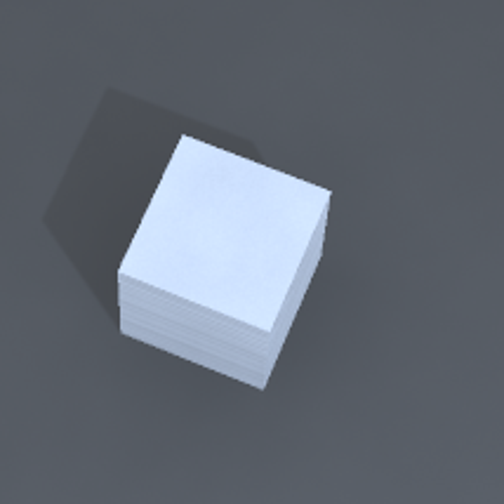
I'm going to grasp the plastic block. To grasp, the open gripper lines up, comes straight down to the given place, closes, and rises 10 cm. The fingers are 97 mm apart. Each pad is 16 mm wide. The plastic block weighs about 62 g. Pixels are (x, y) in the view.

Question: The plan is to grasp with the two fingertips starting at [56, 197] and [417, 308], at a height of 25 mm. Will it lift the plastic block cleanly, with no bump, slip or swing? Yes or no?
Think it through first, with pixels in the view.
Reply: Way in: clear.
The fingers overlap it by 17 mm from their tips.
Width at the pads: 41 mm
Once gripped, the pads press on it head-on.
Weight: about 62 g
Center of mass: [223, 263], 2 mm horizontally from the middle of where it's gripped
The pads can hold that.
Answer: Yes
